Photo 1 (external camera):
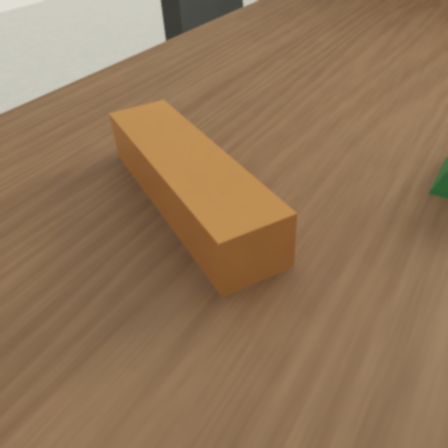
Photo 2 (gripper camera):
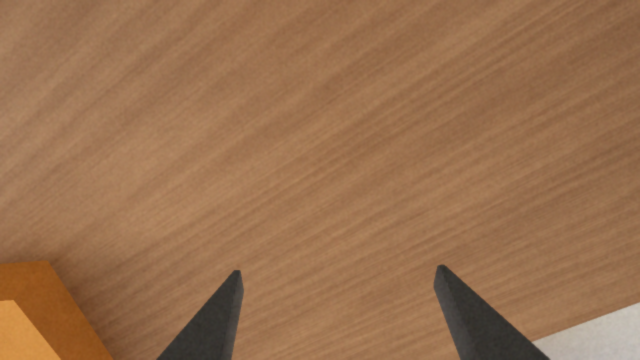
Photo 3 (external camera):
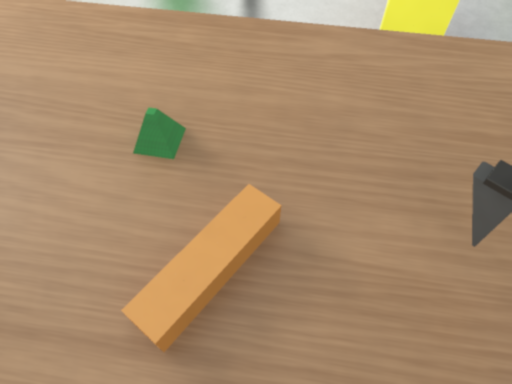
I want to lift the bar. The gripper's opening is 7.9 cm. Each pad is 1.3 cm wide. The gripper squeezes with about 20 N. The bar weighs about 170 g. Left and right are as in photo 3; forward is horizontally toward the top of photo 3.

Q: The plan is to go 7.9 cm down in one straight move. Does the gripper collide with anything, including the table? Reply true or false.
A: true
